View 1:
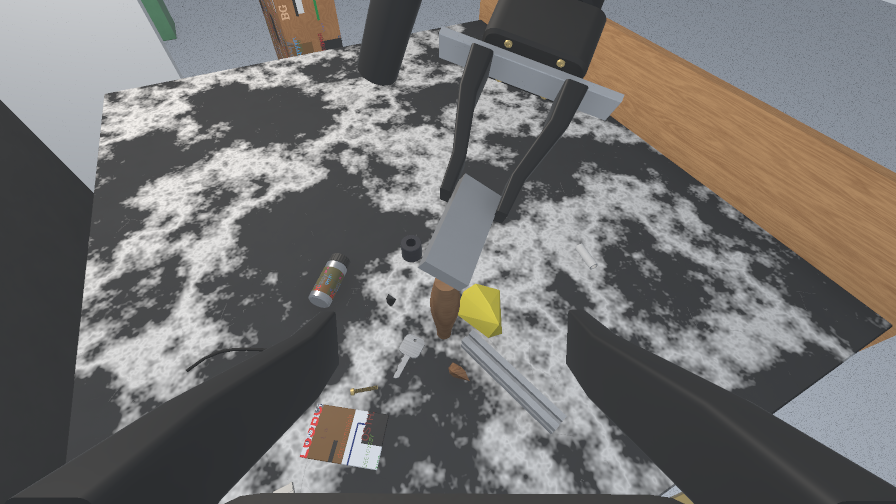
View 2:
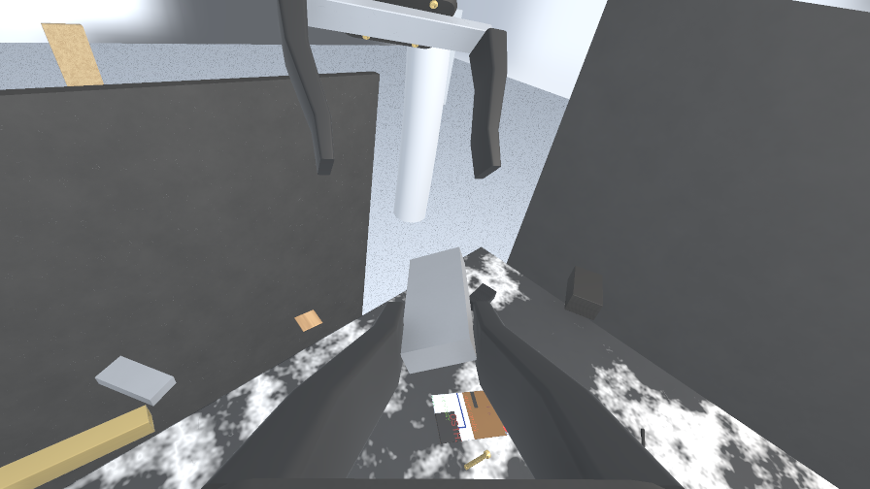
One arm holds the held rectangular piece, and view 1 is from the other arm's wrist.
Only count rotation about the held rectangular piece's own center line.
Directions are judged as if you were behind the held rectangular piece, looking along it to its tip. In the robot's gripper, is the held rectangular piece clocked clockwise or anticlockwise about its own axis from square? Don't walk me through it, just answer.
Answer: anticlockwise
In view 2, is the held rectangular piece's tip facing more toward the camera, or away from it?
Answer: away
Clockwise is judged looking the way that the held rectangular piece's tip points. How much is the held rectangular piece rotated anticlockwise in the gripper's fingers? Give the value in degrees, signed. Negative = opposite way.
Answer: 17
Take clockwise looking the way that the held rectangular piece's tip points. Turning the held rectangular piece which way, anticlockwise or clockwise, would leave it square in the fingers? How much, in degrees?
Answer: clockwise, 17 deg
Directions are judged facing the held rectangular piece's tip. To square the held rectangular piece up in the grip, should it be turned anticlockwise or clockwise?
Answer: anticlockwise
